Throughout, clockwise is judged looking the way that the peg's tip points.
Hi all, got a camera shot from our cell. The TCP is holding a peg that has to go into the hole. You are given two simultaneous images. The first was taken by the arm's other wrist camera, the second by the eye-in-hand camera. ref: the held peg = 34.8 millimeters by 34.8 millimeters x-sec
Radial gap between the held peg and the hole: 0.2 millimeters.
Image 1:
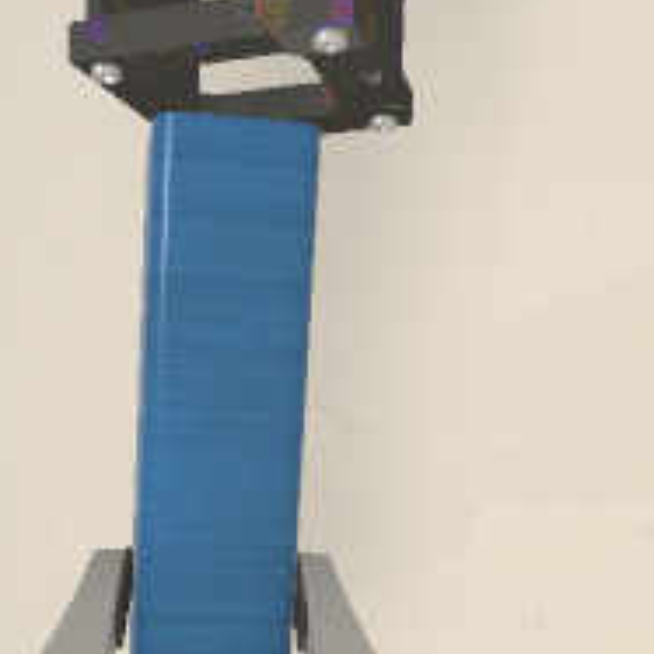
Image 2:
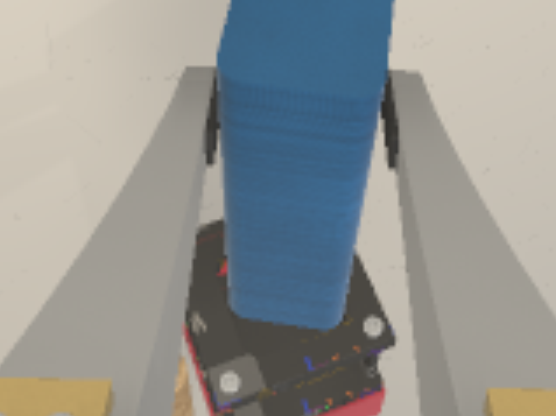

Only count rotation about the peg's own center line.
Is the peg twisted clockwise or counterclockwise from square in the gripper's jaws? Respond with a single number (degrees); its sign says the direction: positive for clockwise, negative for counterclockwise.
7

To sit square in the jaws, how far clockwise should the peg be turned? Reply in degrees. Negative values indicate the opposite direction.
-7
